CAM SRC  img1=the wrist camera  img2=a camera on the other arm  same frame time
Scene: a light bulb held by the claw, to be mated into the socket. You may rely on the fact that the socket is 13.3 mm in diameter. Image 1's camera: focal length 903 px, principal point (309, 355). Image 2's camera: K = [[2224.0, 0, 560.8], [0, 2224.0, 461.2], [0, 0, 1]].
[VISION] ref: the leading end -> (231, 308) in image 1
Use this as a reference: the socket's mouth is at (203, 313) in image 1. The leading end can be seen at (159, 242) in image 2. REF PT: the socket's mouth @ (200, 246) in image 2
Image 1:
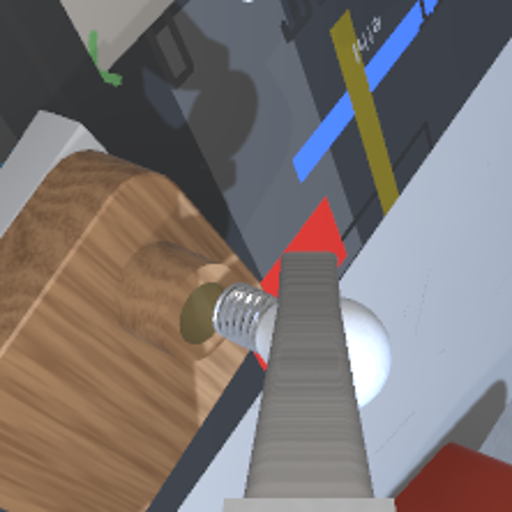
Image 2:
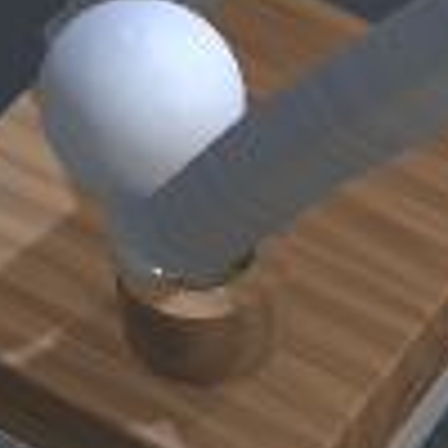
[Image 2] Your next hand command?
Shift the light bulb 4.8 mm to the right and 1.2 mm further from the camera. Then push it straight in.
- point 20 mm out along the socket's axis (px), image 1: (279, 349)
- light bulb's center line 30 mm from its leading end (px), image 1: (350, 364)
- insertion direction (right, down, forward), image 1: [-0.77, -0.37, 0.52]
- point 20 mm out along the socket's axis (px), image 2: (189, 139)
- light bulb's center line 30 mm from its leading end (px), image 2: (138, 74)
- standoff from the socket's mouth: 3.0 mm
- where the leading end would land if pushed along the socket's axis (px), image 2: (160, 257)
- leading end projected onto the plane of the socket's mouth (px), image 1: (221, 303)
